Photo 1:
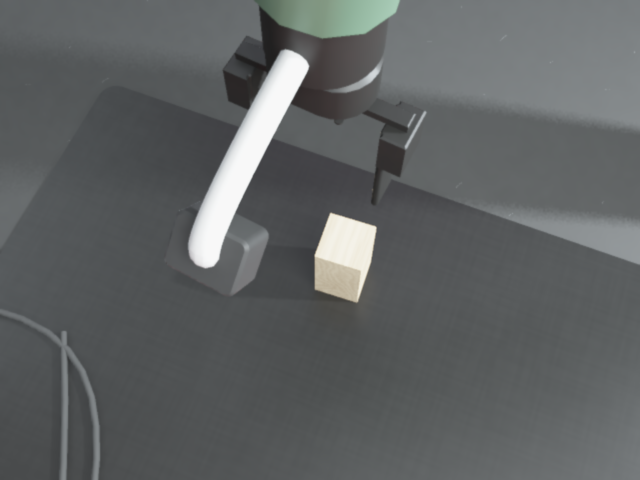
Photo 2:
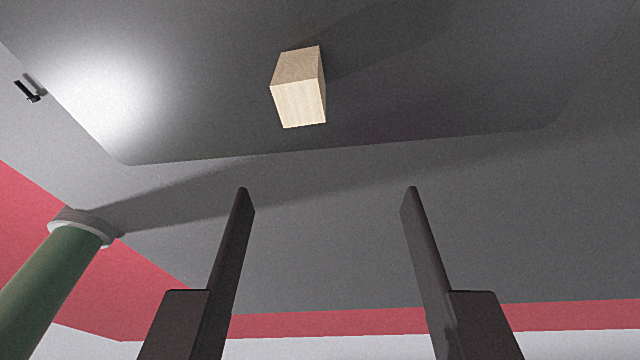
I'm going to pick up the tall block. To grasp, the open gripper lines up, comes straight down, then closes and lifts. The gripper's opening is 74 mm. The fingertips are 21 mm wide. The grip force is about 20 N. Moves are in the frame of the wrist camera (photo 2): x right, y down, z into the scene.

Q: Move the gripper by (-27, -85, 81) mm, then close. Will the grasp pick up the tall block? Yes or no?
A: Yes

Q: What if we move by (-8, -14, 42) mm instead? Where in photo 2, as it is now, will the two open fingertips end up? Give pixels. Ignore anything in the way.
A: (257, 174) and (369, 173)

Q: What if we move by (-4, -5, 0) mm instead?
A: (243, 189) and (394, 188)

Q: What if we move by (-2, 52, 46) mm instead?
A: (267, 270) and (376, 270)

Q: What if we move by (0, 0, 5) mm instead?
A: (254, 199) and (399, 198)

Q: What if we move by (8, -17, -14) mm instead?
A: (261, 163) and (432, 161)

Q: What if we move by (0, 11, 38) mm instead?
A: (268, 211) and (382, 211)

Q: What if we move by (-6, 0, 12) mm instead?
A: (246, 198) and (383, 197)

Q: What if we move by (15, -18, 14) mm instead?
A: (286, 165) and (421, 164)
